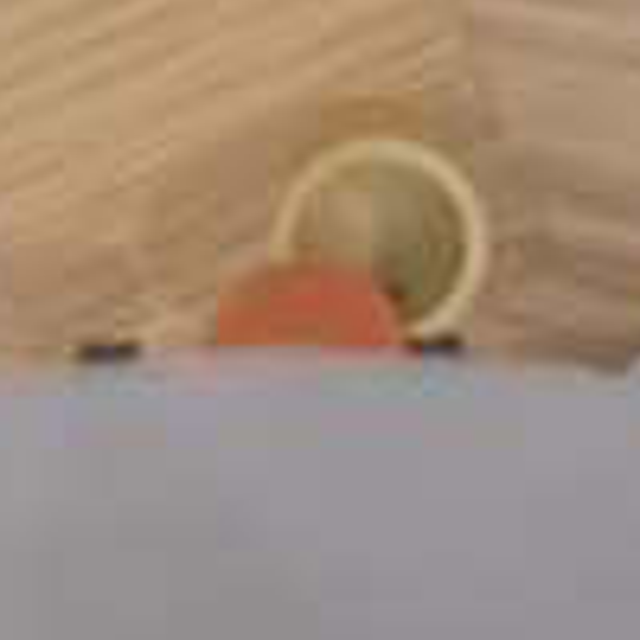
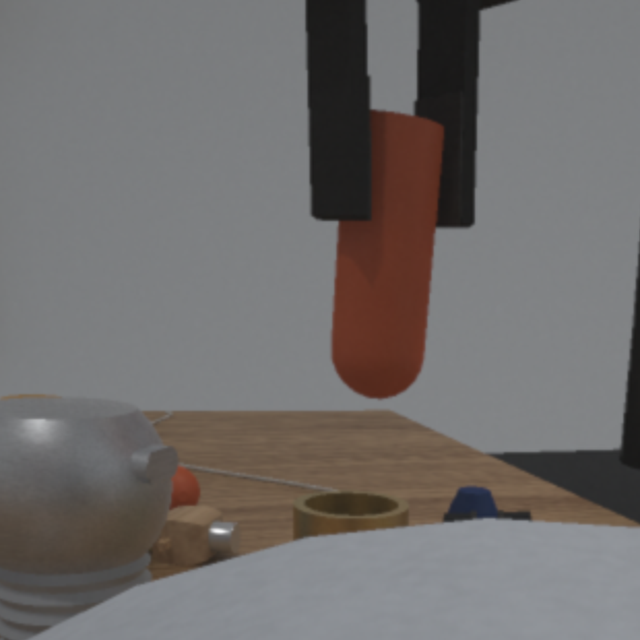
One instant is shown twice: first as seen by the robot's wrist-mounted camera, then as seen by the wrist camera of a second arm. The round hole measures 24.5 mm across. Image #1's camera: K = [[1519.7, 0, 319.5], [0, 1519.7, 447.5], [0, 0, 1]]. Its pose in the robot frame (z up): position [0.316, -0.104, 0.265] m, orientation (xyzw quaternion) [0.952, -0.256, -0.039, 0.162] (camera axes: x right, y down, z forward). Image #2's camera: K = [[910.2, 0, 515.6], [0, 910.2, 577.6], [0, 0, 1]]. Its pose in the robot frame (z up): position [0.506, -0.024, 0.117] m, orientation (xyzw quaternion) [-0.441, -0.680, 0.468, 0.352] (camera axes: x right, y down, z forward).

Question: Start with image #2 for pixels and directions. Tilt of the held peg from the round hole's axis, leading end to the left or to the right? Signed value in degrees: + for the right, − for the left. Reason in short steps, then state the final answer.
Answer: Leading end at (374, 397)
50 mm back along its center line: (389, 195)
If it were straight, that would be at (378, 193)
The difference has a component of 11.5 px to the right
At about 4.08 px/mm, that's 11.5 / 4.08 = 2.8 mm
Its tail end leans asin(2.8 / 50) = 3° that way, so its leading end points to the left
Final answer: -3
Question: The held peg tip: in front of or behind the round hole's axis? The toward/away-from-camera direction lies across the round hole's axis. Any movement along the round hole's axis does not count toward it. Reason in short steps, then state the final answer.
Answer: Image #2: leading end at (374, 397), round hole at (351, 503)
Image #1: leading end at (311, 335), round hole at (379, 247)
Let g be the gap along the axis, d the offset away from image #2's camera, and s the offset to the right in image #2
s ≈ 5.5 mm
In image #2 it looks 28.1 mm out along the axis: 0.97 g + 0.24 d = 28.1
In image #1 it looks -10.5 mm across the axis (right is positive): -0.68 d - 0.73 s = -10.5
Solving: g = 26.6 mm, d = 9.5 mm
Final answer: Behind
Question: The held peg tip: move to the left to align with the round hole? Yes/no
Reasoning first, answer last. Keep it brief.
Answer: Leading end at (374, 397), round hole at (351, 503)
Gap along the axis ≈ 26.6 mm
Pushed straight in, it lands at (372, 495)
Its miss has a component of 20.9 px to the right
Scale that way ≈ 3.78 px/mm
Offset = 20.9 / 3.78 = 5.5 mm
Final answer: Yes
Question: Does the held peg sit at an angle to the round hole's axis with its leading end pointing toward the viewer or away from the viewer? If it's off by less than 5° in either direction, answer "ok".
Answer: ok
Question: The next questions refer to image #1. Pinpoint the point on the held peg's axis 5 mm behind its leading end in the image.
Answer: (309, 346)
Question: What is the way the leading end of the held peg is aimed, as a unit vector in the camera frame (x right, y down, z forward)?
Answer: [0.06, -0.33, 0.94]
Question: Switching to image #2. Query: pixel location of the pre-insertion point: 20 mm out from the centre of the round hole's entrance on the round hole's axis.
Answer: (352, 427)
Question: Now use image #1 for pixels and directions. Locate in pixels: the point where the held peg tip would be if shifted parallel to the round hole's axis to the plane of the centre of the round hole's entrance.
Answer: (311, 286)
